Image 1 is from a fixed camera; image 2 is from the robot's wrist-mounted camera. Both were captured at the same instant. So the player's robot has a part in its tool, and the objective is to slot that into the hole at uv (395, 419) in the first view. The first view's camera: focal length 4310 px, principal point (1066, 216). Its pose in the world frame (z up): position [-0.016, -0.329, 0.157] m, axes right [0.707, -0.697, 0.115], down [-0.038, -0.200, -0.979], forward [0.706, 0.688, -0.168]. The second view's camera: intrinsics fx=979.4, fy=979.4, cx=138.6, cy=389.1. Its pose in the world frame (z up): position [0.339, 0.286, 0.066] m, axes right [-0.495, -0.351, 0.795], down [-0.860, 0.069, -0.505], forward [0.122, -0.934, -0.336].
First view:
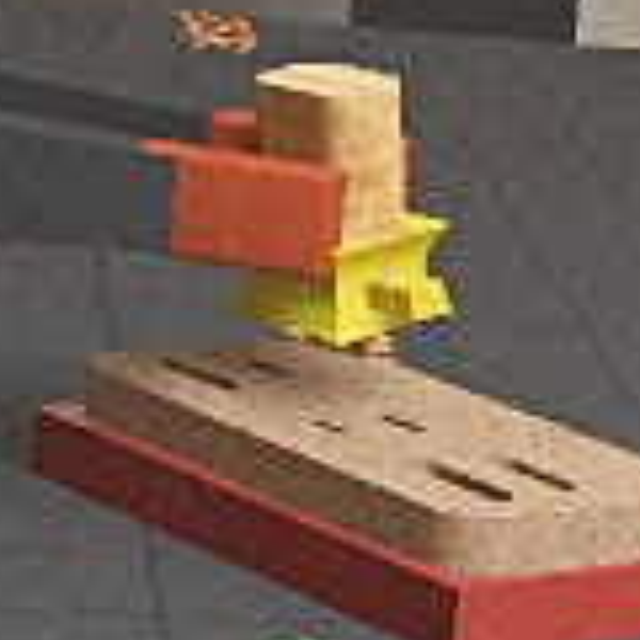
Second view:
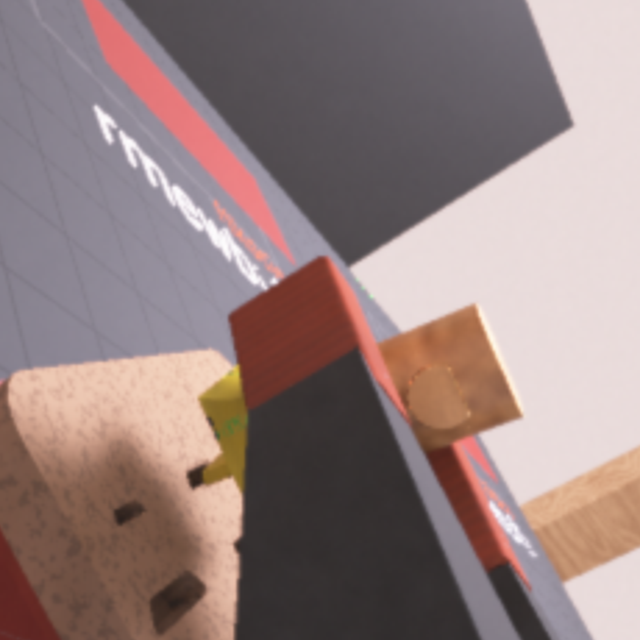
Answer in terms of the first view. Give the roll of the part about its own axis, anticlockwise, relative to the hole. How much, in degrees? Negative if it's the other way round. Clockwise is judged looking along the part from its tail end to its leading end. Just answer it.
7
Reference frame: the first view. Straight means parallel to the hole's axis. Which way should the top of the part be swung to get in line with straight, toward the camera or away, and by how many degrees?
Away from the camera, 5°
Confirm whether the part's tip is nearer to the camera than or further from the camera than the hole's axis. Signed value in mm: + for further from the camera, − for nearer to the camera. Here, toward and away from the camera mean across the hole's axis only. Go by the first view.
11.0
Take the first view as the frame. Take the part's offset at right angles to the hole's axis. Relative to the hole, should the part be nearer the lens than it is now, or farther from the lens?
Nearer
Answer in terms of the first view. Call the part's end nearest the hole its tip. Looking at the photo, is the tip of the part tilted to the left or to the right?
To the right.
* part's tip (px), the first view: (339, 350)
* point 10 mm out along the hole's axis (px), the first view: (402, 349)
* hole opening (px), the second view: (202, 474)
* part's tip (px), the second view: (213, 468)
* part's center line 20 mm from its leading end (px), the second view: (350, 415)
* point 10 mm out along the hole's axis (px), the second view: (257, 441)
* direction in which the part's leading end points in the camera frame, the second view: [-0.86, 0.37, 0.35]
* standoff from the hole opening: 6.6 mm
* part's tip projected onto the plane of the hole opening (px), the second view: (174, 491)
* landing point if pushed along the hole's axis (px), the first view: (335, 396)
